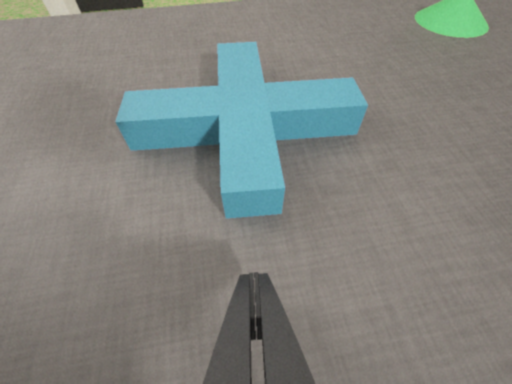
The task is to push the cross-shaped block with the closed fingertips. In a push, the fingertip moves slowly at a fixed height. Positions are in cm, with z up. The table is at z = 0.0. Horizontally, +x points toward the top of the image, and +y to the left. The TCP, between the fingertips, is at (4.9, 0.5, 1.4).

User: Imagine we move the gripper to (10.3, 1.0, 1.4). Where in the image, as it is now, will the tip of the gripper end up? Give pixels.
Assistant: (245, 168)

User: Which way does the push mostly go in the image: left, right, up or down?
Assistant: up

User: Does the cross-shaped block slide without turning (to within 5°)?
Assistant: Yes
